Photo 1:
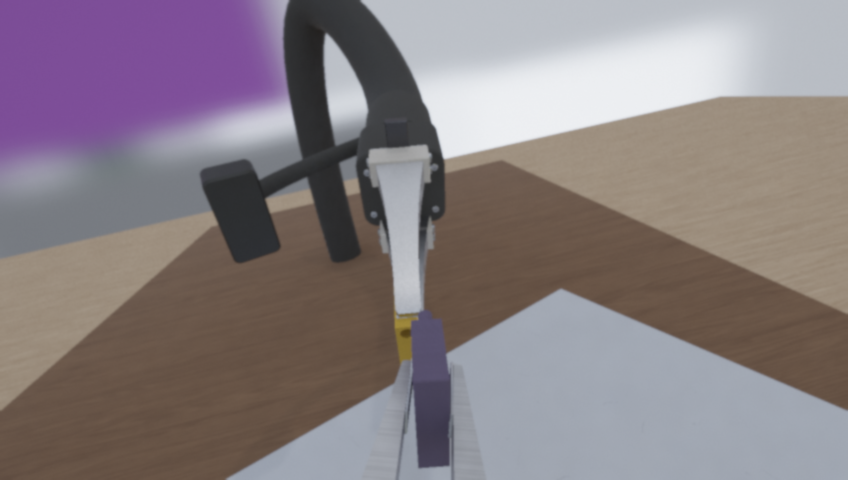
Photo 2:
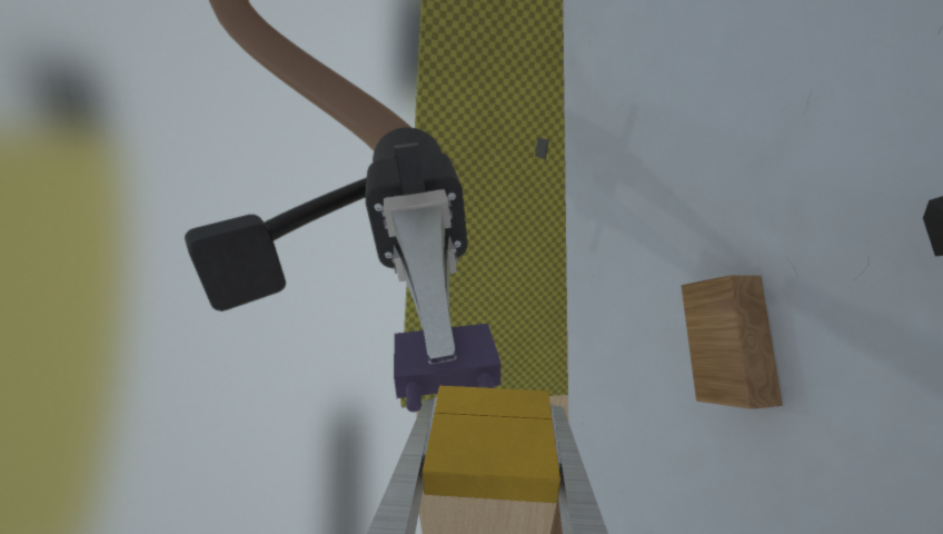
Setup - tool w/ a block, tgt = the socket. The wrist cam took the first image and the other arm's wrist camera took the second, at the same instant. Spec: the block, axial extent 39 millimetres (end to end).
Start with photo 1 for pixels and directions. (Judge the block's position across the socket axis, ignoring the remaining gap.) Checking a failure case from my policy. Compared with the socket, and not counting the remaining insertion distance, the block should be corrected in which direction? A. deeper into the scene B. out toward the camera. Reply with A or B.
A
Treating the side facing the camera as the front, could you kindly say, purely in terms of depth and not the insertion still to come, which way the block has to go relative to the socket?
Toward the back
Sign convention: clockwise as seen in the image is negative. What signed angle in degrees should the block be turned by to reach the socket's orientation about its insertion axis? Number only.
1.8
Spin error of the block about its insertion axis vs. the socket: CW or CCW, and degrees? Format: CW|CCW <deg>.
CW 1.8
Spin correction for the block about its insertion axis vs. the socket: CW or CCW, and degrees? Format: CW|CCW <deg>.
CCW 1.8
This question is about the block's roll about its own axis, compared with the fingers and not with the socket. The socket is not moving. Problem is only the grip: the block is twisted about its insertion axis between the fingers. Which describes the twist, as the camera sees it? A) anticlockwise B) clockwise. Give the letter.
A
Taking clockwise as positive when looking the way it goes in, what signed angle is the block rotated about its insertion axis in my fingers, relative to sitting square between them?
-4.0°
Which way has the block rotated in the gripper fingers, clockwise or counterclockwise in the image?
Counterclockwise
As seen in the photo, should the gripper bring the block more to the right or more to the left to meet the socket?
It should bring it more to the left.
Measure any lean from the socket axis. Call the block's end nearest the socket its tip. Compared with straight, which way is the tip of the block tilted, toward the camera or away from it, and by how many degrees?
Away from the camera, 12.5°
